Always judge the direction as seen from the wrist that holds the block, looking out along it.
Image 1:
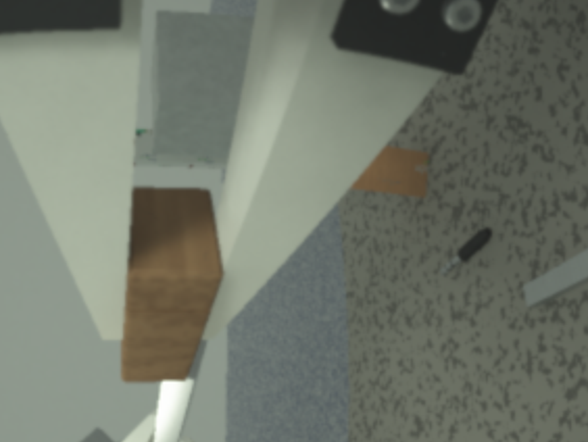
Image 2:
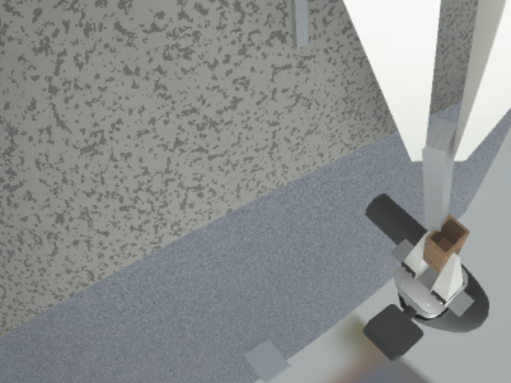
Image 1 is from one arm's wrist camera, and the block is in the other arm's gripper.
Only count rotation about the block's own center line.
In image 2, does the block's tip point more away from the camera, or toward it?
away
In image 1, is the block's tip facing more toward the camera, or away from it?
toward
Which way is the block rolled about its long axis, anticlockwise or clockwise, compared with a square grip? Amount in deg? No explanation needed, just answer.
clockwise, 23.8 deg
